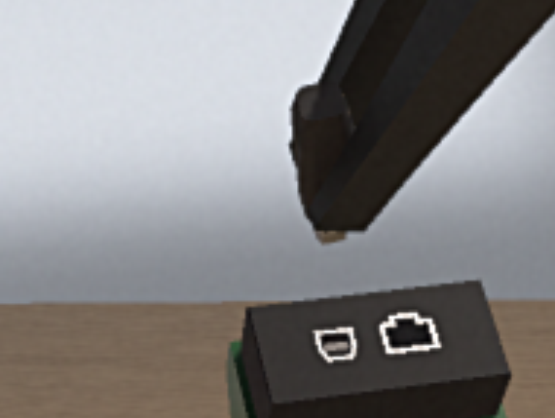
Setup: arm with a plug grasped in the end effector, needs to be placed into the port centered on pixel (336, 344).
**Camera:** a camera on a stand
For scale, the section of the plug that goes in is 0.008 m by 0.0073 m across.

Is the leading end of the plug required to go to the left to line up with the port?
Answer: No
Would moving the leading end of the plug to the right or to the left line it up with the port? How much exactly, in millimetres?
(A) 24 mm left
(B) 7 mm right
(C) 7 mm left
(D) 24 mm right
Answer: B
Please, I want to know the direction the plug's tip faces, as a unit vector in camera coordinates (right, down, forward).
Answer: [0.06, 0.50, 0.87]
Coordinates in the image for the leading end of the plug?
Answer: [331, 230]
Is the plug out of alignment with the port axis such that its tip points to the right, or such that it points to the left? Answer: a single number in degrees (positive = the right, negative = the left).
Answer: 9
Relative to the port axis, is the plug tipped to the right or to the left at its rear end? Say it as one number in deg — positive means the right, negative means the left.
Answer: -9
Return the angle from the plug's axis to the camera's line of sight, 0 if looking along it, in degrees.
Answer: 36°
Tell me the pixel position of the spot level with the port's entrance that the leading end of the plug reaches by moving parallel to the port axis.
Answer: [307, 348]
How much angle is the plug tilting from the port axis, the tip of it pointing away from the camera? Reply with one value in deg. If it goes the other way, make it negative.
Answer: 3
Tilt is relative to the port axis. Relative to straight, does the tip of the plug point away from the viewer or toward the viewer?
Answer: away
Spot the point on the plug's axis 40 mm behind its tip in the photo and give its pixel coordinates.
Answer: [322, 123]
